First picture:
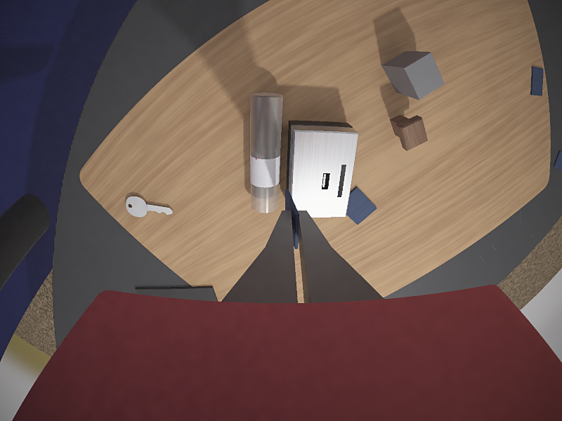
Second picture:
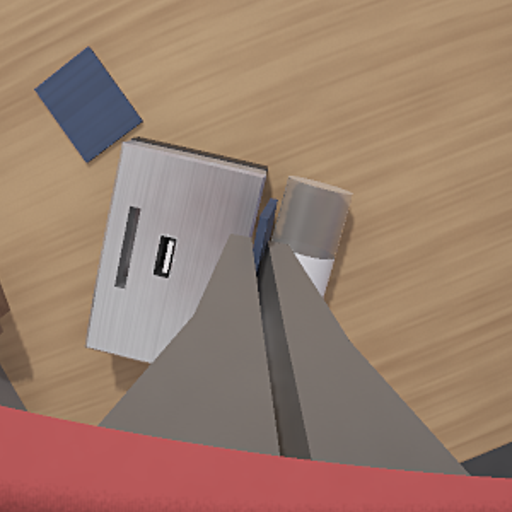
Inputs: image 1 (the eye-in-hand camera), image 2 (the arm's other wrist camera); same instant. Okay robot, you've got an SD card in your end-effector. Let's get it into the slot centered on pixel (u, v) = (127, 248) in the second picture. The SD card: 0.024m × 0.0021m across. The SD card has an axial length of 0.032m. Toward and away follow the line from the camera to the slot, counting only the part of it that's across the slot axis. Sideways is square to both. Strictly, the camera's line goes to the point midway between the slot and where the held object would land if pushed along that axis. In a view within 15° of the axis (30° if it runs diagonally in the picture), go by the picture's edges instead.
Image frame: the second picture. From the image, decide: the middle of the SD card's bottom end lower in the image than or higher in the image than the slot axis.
higher
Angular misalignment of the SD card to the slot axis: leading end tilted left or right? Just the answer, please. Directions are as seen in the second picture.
right
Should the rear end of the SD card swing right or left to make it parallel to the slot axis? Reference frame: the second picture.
right
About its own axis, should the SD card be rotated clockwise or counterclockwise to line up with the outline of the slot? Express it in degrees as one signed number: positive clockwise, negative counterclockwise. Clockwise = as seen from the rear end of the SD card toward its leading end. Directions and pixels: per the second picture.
+1.6
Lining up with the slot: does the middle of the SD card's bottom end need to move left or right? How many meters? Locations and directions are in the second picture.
0.041 m left
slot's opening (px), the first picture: (341, 181)
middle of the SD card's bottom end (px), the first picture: (286, 205)
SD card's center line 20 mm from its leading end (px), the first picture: (292, 221)
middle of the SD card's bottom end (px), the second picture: (265, 240)
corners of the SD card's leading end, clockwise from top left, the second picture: (270, 197), (278, 199), (260, 281), (253, 280)
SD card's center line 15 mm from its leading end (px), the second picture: (260, 251)
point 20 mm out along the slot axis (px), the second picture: (112, 263)
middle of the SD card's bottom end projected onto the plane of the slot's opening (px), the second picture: (265, 234)
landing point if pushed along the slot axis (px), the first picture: (285, 198)
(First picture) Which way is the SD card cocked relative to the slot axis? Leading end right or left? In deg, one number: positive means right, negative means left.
-5.3
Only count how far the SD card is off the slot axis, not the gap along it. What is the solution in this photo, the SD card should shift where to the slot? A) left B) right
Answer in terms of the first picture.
B
